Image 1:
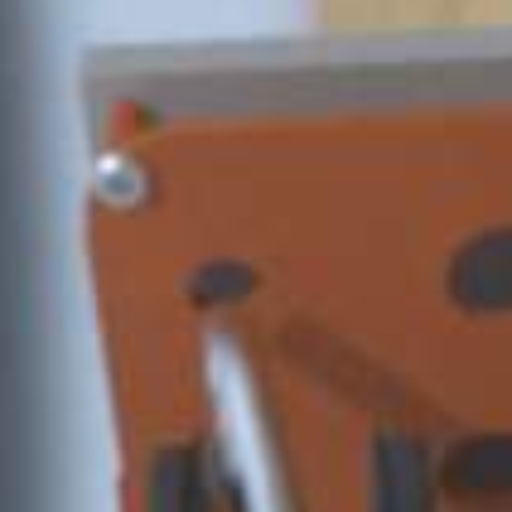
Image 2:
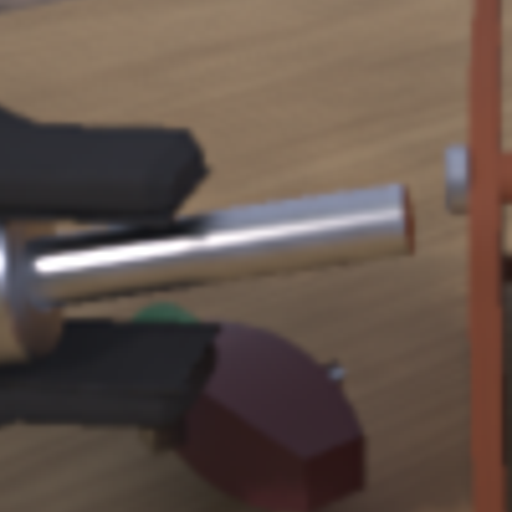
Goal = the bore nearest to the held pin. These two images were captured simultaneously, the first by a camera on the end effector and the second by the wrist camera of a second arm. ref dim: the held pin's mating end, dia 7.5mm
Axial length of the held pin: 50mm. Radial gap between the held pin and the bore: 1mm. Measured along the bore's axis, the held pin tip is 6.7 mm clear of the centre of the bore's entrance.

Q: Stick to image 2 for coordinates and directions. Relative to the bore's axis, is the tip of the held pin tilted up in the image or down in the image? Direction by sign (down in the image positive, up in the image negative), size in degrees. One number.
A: -7
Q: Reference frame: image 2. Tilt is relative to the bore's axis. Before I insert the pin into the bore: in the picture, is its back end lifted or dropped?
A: Dropped
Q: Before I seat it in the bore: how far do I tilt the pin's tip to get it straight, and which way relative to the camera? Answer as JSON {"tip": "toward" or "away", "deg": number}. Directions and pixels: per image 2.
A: {"tip": "away", "deg": 5}
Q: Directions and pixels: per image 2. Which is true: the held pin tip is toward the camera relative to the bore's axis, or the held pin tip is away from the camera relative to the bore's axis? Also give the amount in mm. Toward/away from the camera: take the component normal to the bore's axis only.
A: Away, 0.2 mm
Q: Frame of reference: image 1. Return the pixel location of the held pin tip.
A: [228, 325]
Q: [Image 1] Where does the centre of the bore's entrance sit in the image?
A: [225, 289]
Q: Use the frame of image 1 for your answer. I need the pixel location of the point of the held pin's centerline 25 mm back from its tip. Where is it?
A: [262, 483]
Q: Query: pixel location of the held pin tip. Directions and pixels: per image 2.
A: [408, 219]
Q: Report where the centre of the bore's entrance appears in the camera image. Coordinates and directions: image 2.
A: [472, 214]
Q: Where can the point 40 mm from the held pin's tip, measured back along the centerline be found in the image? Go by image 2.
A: [30, 274]
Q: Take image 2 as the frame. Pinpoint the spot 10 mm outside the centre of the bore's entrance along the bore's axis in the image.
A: [376, 216]
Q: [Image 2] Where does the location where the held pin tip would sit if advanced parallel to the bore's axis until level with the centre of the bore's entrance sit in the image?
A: [473, 217]
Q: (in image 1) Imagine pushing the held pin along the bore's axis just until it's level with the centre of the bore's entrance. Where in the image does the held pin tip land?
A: [229, 289]
